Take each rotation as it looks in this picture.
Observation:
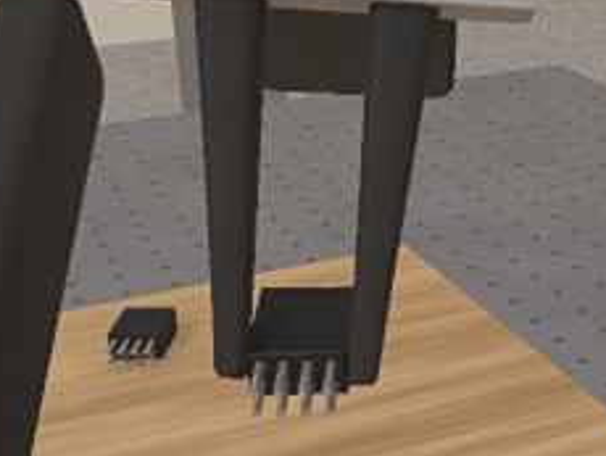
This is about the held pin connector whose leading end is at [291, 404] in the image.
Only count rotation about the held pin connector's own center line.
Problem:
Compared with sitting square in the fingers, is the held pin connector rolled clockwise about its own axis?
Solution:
No
